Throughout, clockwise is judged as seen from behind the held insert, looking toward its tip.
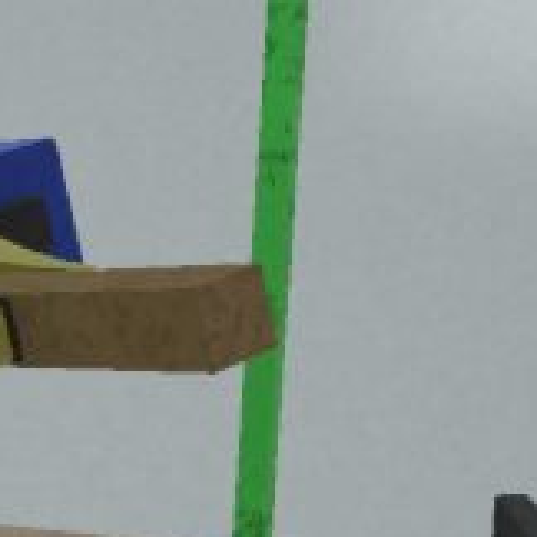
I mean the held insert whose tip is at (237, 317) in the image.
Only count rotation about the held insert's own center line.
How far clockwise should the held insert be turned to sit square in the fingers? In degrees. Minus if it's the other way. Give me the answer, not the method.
0
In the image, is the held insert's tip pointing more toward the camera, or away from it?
toward
